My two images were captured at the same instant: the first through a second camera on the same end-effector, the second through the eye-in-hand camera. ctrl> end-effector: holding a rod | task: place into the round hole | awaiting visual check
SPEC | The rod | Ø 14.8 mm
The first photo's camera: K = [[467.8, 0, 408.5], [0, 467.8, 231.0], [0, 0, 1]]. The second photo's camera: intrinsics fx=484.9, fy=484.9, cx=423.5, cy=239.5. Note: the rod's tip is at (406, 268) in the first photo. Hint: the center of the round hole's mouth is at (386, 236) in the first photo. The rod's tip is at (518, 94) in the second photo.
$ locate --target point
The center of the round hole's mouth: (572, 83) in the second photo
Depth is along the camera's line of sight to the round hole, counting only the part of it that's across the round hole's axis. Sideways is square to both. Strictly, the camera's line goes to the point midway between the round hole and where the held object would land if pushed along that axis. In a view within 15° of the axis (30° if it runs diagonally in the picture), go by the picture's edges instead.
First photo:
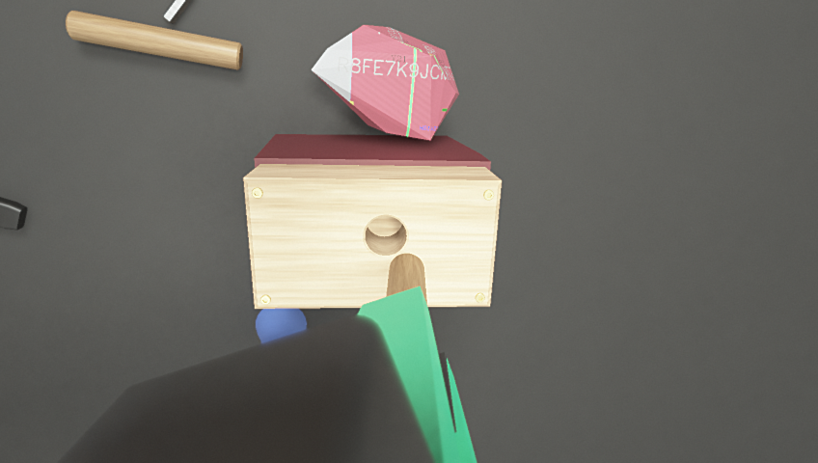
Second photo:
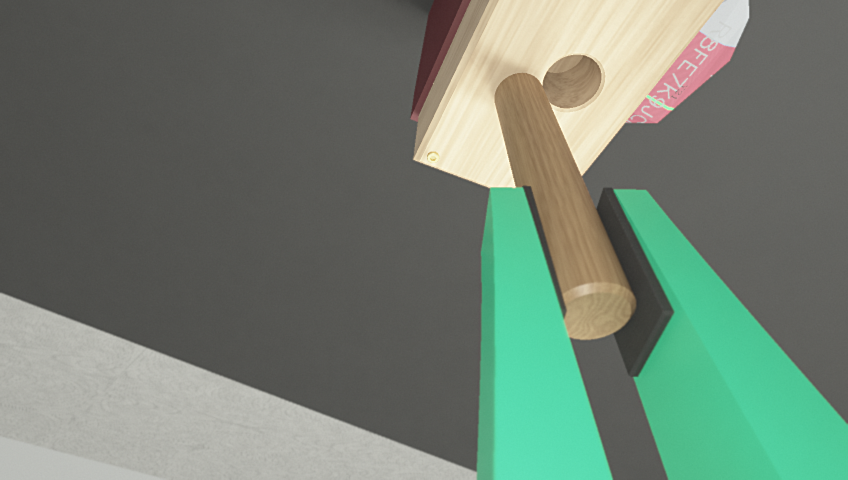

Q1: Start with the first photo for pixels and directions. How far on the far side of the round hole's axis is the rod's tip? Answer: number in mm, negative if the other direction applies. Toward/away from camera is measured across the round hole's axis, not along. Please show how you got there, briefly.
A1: The first photo: tip at (406, 268), round hole at (386, 236)
The second photo: tip at (518, 94), round hole at (572, 83)
Let g be the gap along the axis, d the offset away from the first photo's camera, and s the offset to the right in the first photo
s ≈ 6.8 mm
In the first photo it looks 14.2 mm out along the axis: 0.33 g + 0.94 d - 0.05 s = 14.2
In the second photo it looks -3.2 mm out along the axis: 0.49 g - 0.58 d + 0.65 s = -3.2
Solving: g = 1.9 mm, d = 14.8 mm
Answer: 14.8

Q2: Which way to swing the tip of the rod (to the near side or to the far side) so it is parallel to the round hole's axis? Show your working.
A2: If it were straight, the rod would be seen about 24° from end-on
It's seen about 21° from end-on
Its tail end leans 24 - 21 = 3° to the near side, so its tip points to the far side
Answer: near side

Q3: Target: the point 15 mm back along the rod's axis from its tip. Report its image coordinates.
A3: (406, 282)

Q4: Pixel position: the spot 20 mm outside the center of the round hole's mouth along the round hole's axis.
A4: (387, 254)

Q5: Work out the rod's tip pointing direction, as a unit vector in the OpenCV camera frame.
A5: [0.00, -0.29, 0.96]

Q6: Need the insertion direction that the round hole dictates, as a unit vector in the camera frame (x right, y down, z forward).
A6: [-0.07, -0.32, 0.94]

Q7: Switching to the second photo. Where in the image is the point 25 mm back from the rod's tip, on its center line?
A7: (532, 135)

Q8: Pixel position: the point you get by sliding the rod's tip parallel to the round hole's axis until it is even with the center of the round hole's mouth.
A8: (517, 91)

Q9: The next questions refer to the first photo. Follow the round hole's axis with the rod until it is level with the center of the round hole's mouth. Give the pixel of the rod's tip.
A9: (406, 267)

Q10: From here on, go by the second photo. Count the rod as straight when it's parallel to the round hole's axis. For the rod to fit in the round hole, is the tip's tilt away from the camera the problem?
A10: Yes

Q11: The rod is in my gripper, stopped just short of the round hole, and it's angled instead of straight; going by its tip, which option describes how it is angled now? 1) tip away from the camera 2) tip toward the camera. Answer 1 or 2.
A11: 1
